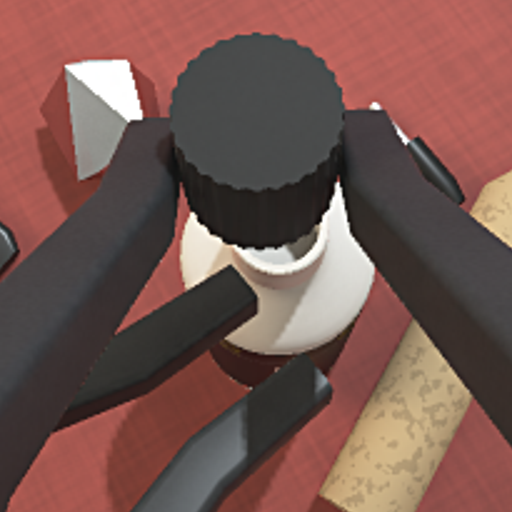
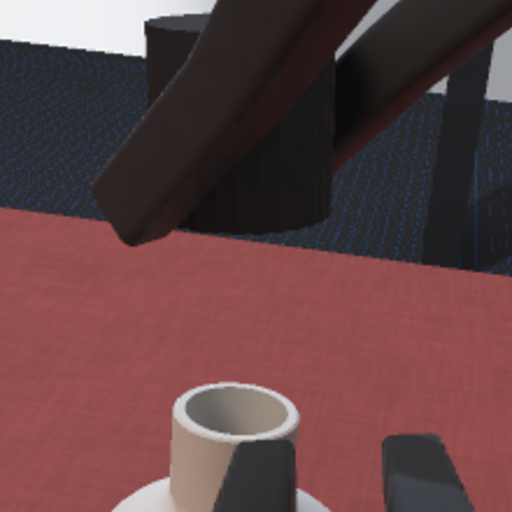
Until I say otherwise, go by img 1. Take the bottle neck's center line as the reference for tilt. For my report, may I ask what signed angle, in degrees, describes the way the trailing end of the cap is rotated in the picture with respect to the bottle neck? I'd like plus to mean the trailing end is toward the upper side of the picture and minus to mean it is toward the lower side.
+5°
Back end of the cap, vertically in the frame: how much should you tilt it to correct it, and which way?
5°, down
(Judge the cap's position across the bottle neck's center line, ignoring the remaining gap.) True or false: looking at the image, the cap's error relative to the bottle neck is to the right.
False
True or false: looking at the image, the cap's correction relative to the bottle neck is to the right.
True
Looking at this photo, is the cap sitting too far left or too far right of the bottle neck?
It's sitting too far left.
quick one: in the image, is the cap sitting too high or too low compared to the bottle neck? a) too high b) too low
b
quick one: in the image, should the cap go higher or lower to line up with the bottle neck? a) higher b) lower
a
